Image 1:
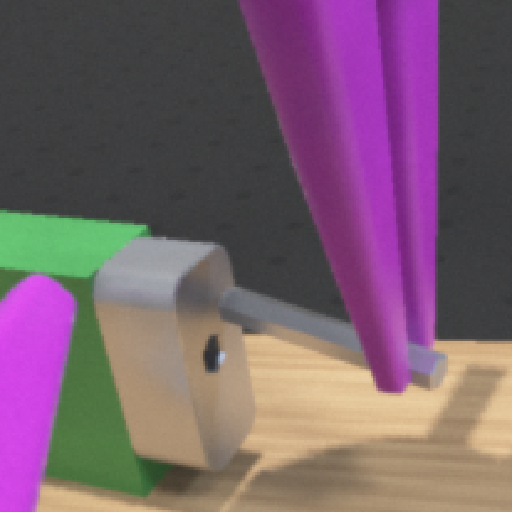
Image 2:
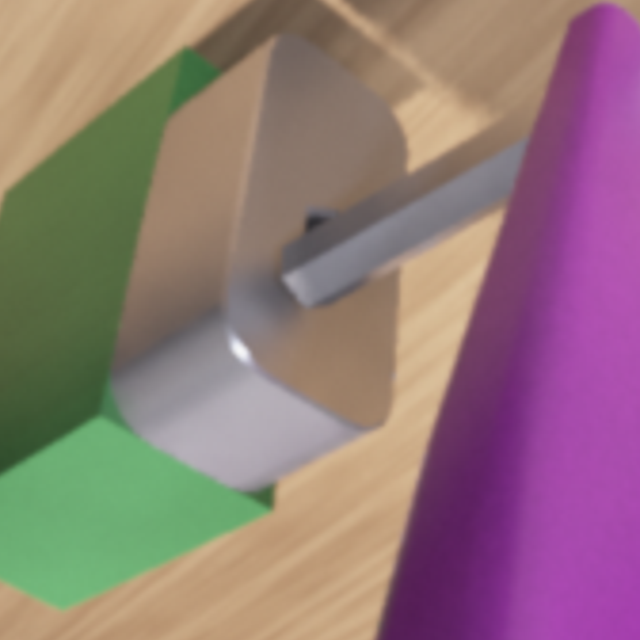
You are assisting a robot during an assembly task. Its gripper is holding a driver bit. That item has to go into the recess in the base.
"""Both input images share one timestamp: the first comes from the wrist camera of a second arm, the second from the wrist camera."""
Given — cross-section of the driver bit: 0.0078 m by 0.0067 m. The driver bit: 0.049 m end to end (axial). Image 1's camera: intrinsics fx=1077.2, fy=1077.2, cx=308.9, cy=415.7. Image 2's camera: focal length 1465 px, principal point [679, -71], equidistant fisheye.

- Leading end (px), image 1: [226, 302]
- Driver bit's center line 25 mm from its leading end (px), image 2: [501, 164]
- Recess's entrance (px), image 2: [334, 242]
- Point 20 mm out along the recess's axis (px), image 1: [299, 366]
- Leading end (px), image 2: [300, 279]
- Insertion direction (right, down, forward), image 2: [-0.79, 0.53, 0.32]
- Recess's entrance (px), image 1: [213, 353]
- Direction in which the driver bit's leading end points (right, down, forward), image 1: [-0.85, -0.31, 0.43]
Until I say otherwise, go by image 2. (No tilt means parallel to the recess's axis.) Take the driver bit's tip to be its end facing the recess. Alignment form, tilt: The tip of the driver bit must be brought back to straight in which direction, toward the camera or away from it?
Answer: The tip must be brought back 10° away from the camera.
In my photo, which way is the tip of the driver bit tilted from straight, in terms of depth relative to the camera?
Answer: Toward the camera
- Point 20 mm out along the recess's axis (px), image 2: [468, 157]
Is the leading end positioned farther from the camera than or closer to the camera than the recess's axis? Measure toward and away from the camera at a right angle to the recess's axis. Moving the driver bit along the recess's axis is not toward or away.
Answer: Closer
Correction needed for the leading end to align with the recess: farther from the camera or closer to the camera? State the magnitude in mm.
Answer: Farther, 10.9 mm
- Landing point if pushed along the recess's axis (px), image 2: [287, 287]
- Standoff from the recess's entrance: 2.0 mm
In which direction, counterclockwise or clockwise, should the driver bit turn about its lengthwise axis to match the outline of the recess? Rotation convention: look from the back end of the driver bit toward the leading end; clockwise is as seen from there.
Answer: Clockwise
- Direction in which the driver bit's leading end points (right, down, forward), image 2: [-0.84, 0.51, 0.16]
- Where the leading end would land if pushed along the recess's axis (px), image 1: [218, 301]
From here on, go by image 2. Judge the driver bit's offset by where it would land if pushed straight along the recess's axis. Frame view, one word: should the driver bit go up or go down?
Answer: up
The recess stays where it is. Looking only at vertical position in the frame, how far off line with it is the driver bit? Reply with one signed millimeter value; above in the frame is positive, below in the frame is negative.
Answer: -1.4 mm
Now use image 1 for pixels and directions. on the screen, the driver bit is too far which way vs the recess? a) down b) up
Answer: b
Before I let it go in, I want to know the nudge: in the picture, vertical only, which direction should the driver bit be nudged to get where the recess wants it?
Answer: Down
